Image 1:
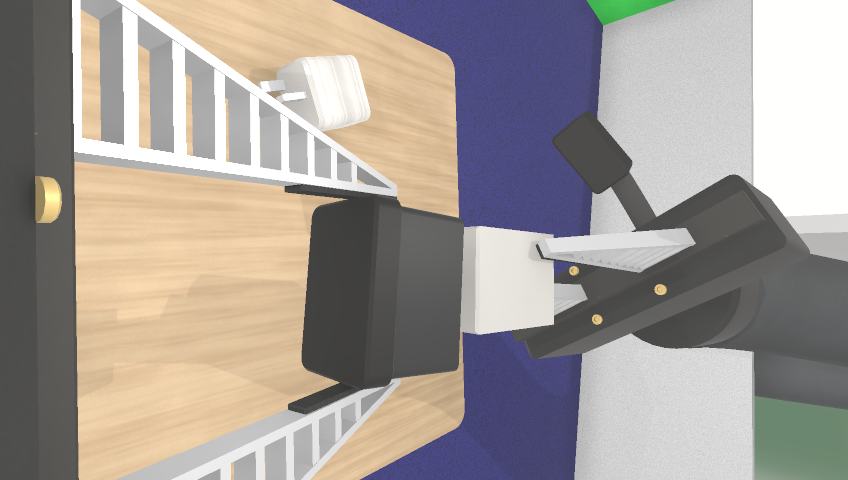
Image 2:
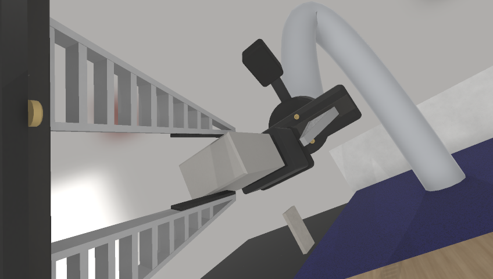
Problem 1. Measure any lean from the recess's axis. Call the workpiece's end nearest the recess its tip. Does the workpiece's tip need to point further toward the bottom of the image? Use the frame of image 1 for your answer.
No
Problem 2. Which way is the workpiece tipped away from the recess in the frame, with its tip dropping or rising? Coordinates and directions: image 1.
dropping
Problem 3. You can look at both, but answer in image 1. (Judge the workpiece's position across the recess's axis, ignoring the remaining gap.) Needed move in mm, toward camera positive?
1.2 mm
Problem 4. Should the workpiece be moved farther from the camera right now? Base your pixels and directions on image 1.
No
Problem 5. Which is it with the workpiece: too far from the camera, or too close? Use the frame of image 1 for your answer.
Too far from the camera, 1.2 mm.
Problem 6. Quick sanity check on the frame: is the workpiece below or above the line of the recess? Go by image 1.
Above
